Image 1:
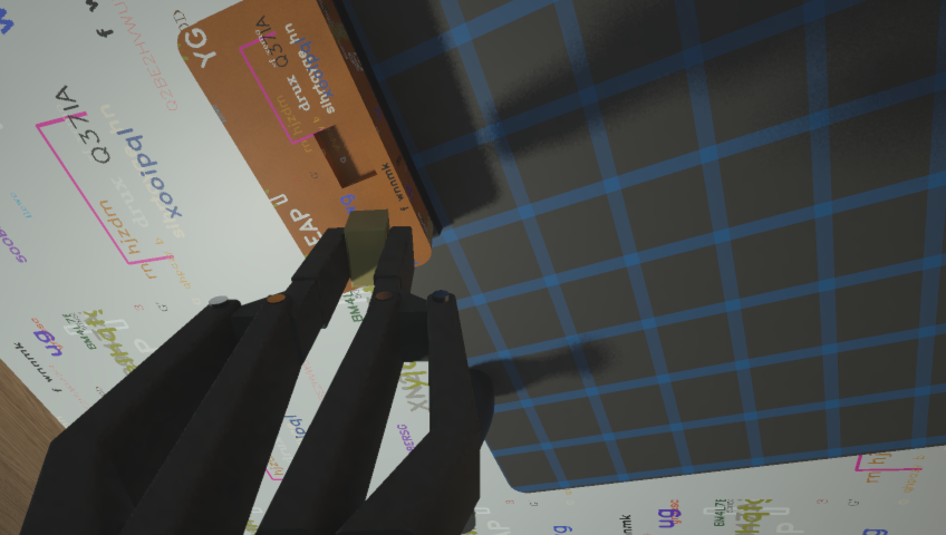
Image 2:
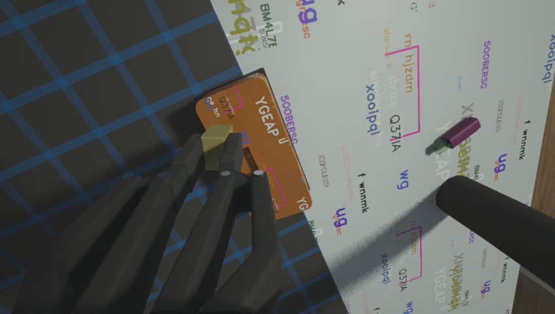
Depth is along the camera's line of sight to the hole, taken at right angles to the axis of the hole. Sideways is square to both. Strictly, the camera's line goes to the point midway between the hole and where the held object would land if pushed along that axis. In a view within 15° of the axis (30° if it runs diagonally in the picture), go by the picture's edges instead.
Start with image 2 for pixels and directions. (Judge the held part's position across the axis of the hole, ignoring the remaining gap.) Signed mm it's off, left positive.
20.7 mm
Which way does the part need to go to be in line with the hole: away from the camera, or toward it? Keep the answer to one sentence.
It needs to go away from the camera.
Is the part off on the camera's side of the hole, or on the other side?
the camera's side
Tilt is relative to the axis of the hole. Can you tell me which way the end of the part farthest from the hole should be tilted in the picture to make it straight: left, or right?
Right
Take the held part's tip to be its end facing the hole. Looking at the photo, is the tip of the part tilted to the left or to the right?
To the right.
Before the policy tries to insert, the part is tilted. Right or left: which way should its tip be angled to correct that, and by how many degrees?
Left, 4 degrees
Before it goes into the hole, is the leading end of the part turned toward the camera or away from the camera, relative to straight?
toward
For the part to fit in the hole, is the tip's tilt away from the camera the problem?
No
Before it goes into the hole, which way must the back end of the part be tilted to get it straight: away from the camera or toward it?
The back end must be tilted 4° toward the camera.
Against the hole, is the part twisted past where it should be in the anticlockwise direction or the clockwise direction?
clockwise
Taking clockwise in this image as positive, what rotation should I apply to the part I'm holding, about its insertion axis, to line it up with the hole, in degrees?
-20°
